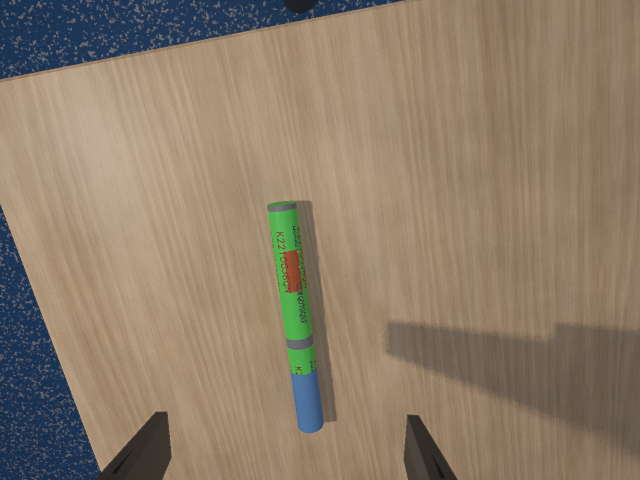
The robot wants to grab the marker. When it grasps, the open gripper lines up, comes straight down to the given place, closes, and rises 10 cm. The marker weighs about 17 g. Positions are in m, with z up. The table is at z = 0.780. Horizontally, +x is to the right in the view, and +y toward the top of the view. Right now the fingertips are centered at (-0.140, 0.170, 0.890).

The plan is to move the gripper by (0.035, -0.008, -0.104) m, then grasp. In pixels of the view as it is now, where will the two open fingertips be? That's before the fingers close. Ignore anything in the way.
(295, 319) and (427, 320)

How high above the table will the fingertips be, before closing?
0.006 m

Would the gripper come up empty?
Yes.

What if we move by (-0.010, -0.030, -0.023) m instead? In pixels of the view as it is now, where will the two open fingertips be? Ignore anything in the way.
(173, 457) and (365, 460)

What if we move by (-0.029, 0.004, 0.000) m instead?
(79, 424) and (316, 427)

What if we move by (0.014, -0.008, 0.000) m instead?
(213, 455) and (445, 458)

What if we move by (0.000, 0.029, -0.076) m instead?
(220, 274) and (377, 276)

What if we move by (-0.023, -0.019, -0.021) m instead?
(134, 437) and (333, 440)

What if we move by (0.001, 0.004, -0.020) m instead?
(191, 387) and (398, 389)

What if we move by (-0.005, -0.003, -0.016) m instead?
(173, 410) and (383, 413)

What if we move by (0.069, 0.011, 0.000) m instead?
(378, 405) and (619, 408)
